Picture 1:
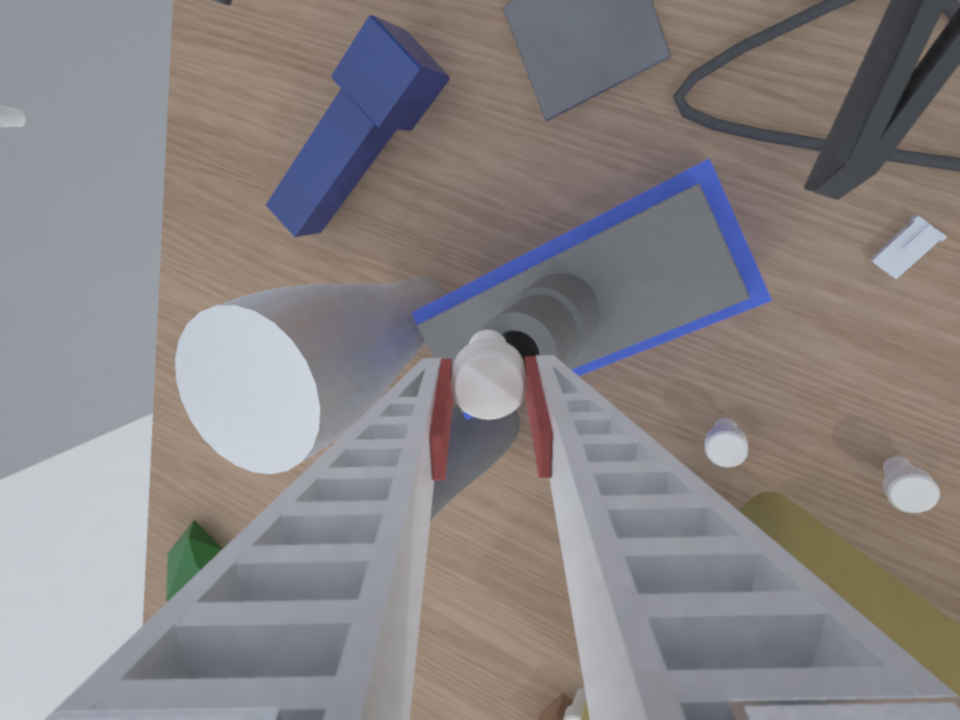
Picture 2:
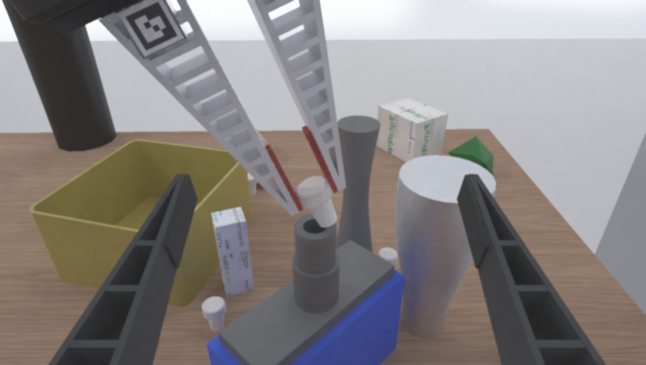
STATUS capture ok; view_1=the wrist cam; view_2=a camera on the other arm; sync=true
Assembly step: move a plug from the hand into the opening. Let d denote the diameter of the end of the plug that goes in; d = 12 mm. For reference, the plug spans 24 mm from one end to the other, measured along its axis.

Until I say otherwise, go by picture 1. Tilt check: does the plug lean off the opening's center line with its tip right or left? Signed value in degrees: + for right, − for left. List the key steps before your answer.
Tip at [487, 347]
20 mm back along its center line: [488, 380]
If it were straight, that would be at [456, 372]
The difference has a component of 30.0 px right
At about 4.2 px/mm, that's 30.0 / 4.2 = 7.1 mm
Its tail end leans asin(7.1 / 20) = 21° that way, so its tip points left
So: -21
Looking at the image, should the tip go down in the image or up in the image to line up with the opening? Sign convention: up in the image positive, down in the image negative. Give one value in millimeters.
-1.9
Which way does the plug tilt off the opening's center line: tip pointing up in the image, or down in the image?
Up
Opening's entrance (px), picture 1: [515, 354]
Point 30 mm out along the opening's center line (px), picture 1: [472, 394]
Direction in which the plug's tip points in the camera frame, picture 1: [0.00, -0.38, 0.92]
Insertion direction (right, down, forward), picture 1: [0.36, -0.29, 0.89]
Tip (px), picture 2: [328, 220]
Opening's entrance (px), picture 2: [315, 226]
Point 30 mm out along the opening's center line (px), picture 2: [314, 175]
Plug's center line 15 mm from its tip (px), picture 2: [317, 198]
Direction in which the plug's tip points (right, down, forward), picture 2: [0.36, 0.78, 0.51]
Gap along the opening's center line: 3.3 mm
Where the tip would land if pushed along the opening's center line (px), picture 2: [328, 226]
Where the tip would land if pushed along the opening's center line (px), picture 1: [492, 344]
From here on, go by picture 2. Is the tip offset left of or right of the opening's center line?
Right
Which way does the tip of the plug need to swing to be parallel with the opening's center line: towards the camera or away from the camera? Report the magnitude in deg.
2° towards
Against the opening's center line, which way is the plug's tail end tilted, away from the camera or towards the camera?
Towards
